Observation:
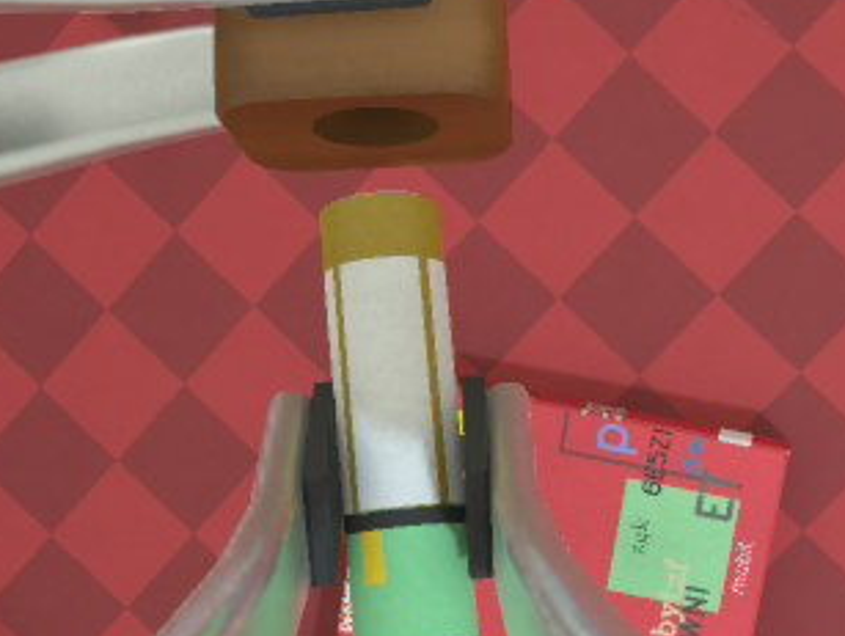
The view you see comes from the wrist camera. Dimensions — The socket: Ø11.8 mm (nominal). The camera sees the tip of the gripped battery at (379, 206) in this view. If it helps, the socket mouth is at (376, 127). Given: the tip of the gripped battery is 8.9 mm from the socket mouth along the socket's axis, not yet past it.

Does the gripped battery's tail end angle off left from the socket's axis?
No

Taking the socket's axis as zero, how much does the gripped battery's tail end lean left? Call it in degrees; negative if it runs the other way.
-3

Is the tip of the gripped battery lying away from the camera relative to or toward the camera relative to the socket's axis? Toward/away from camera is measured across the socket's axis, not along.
Toward

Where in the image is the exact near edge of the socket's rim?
(375, 106)

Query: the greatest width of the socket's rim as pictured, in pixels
128 px

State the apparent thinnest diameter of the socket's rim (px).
40 px

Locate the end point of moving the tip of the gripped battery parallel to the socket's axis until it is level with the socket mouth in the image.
(376, 110)
